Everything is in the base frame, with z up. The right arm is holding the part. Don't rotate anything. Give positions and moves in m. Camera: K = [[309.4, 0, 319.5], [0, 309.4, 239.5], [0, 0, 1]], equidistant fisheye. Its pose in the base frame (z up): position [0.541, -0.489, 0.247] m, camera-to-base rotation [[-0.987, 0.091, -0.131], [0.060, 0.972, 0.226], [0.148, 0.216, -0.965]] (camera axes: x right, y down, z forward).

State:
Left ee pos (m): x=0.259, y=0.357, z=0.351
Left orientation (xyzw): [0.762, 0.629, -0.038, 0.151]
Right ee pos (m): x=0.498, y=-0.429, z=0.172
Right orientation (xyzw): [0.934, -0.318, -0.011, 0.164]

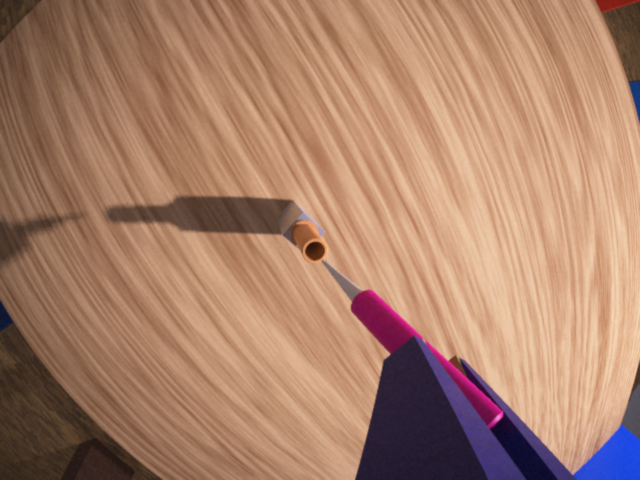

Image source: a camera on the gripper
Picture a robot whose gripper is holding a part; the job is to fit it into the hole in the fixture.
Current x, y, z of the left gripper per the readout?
x=0.259, y=0.357, z=0.351
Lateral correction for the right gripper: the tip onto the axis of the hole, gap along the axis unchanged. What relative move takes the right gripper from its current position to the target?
x=0.000, y=0.001, z=0.000
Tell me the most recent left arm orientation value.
[0.762, 0.629, -0.038, 0.151]
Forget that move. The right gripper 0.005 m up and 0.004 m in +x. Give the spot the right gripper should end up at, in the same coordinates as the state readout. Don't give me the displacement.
x=0.502, y=-0.429, z=0.177
